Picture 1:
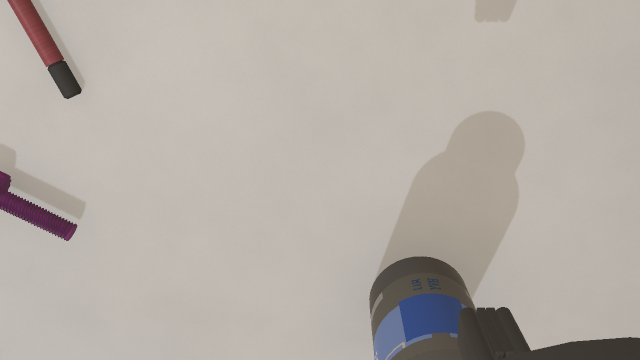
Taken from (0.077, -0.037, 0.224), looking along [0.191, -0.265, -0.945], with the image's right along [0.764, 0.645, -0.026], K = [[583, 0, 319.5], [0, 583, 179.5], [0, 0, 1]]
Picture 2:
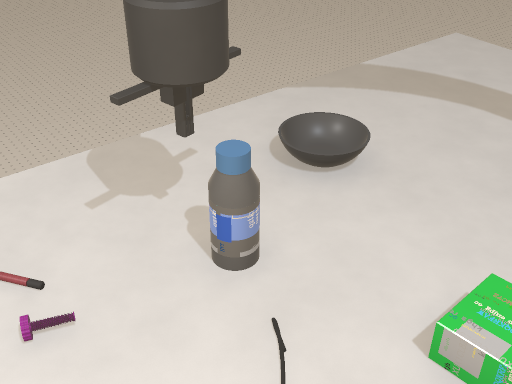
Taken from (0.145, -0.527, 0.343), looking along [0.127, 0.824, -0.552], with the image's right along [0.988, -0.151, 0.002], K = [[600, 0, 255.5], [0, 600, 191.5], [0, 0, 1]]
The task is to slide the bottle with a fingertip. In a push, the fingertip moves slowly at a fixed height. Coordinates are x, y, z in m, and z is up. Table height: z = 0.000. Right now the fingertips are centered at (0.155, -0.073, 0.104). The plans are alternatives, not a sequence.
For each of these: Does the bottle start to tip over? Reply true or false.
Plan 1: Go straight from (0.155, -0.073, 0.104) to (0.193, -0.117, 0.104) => true
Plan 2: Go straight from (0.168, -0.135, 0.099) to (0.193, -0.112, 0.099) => true
